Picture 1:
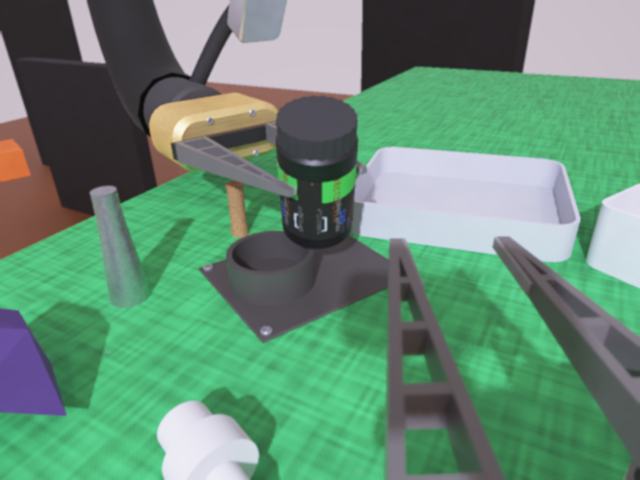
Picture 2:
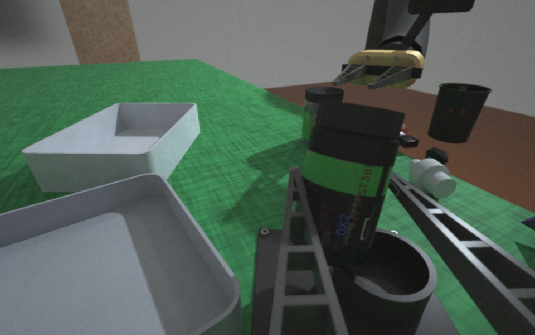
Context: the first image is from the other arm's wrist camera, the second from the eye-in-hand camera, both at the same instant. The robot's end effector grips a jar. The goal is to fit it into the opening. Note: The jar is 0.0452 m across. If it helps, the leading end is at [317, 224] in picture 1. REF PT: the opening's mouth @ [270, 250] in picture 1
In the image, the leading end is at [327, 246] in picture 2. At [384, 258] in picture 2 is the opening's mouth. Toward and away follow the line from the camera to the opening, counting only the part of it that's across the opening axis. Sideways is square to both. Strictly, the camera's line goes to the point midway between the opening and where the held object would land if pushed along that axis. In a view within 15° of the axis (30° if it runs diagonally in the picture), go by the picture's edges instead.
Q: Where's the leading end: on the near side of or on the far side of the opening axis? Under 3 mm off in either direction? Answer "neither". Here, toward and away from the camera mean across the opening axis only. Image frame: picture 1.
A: far side

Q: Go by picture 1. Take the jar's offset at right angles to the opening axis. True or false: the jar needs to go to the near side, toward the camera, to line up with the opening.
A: True

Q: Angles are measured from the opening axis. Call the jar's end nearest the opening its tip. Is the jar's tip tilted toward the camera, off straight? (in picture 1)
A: No.

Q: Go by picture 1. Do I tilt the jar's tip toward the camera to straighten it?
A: Yes.

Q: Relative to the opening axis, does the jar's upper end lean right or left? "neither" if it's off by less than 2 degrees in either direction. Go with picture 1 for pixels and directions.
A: neither

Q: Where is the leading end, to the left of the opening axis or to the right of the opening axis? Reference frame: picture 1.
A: right
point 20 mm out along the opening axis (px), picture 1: [268, 222]
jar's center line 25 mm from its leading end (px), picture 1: [317, 196]
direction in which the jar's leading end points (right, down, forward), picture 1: [0.00, 0.68, 0.74]
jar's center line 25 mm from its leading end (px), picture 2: [336, 206]
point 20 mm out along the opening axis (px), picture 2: [391, 233]
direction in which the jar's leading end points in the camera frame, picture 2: [-0.17, 0.96, 0.22]
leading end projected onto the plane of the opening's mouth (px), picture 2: [325, 256]
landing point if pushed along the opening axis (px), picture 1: [317, 236]

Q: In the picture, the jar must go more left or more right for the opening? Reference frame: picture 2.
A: More right
